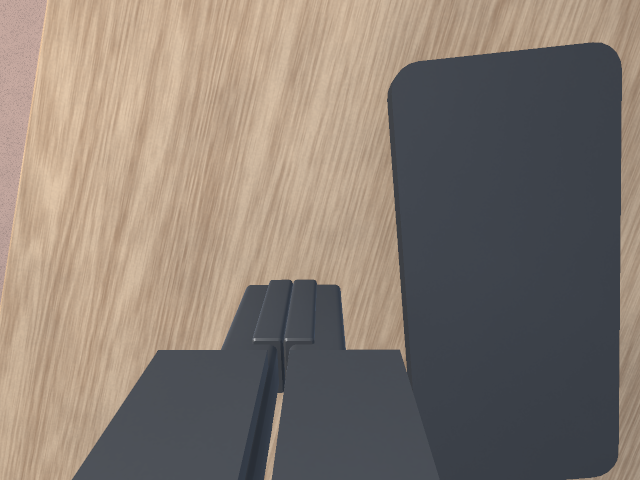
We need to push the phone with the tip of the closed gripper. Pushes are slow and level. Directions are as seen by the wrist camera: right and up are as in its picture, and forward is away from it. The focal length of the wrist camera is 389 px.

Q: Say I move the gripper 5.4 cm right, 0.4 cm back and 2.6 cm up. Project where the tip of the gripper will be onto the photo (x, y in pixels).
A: (465, 220)

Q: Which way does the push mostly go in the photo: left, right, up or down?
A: right

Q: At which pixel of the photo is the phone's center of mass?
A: (506, 281)

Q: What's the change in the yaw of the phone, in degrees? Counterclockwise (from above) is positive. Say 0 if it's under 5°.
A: -25
